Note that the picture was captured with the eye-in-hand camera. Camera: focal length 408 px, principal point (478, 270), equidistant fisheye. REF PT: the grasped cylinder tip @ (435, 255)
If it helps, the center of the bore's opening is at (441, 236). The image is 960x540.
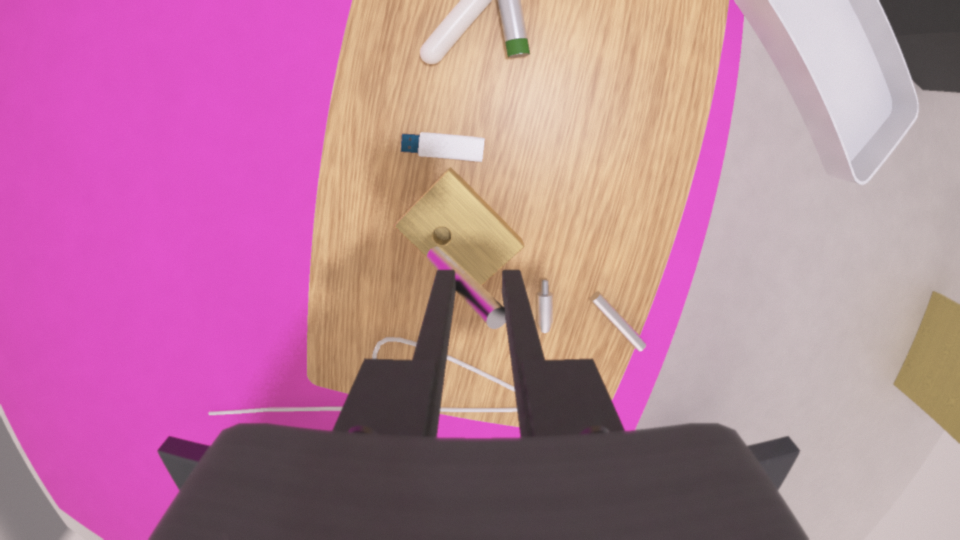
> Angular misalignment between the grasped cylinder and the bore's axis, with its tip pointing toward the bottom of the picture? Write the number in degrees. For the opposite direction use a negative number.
-7
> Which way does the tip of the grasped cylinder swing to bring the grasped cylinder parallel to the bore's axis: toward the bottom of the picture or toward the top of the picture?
down
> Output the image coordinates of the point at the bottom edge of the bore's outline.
(442, 245)
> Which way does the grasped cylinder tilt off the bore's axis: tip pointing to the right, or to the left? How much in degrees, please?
27 degrees left
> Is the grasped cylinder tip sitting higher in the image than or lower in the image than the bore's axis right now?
higher
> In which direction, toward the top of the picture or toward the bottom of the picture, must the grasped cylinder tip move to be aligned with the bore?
down
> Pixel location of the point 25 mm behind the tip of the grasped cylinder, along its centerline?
(456, 276)
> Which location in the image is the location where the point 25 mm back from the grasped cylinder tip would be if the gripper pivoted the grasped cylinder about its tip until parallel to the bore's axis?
(429, 272)
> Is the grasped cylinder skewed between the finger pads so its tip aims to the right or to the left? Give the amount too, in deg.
27 degrees left
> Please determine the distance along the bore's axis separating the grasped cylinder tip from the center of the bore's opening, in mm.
59.3
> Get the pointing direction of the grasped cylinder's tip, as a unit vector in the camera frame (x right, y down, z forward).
[-0.45, -0.40, 0.80]
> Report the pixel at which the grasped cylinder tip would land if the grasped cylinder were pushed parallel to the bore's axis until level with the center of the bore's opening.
(446, 227)
